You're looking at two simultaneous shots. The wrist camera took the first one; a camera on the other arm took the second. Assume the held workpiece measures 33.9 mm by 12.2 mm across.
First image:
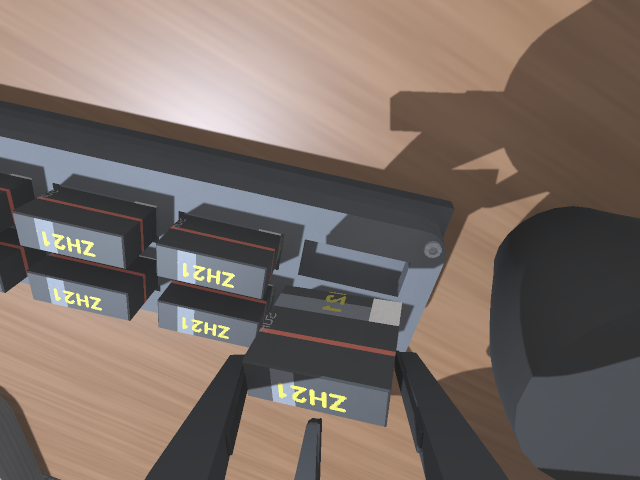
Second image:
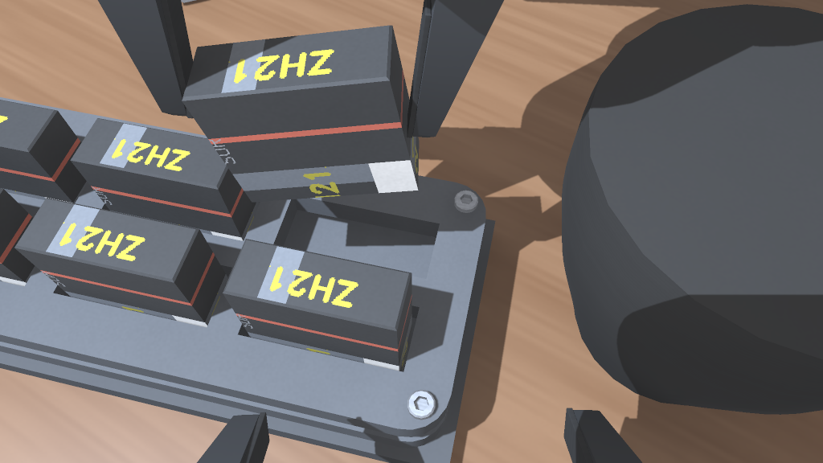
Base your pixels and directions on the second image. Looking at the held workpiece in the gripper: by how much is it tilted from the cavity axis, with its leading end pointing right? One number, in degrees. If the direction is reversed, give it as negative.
9
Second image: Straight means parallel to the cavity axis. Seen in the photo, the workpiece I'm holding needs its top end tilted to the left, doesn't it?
No
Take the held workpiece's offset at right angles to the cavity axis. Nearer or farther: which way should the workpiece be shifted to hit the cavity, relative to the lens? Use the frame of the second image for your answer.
Nearer
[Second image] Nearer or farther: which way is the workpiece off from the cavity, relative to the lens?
Farther
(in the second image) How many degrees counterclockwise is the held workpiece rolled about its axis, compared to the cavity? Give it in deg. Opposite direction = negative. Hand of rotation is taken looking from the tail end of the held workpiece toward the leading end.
12
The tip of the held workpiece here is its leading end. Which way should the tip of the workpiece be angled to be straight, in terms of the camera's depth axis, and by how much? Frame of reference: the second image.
Away from the camera, 2°
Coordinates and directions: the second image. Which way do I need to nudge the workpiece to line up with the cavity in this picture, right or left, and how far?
Right, 2 mm
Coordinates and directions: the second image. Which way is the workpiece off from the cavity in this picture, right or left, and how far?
Left, 2 mm
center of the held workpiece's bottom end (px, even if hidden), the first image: [341, 309]
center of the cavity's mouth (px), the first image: [352, 268]
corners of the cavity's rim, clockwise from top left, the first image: [304, 239], [410, 262], [397, 297], [297, 274]
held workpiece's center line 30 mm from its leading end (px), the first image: [313, 391]
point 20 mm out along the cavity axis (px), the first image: [350, 305]
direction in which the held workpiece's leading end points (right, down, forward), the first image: [0.26, -0.48, 0.84]
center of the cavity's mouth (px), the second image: [356, 235]
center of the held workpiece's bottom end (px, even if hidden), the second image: [336, 172]
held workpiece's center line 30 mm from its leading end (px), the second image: [288, 64]
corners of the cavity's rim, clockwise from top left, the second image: [292, 194], [439, 223], [426, 278], [272, 247]
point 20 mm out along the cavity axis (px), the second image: [349, 186]
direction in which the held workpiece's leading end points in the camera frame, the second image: [0.16, 0.50, 0.85]
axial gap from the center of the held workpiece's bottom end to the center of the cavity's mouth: 23 mm
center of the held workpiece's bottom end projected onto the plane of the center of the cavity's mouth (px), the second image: [347, 230]
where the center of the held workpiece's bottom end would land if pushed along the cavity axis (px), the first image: [345, 265]
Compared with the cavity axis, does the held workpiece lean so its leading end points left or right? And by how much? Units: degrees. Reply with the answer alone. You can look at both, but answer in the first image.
right, 9°
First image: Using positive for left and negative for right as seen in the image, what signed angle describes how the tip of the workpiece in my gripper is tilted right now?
-9°
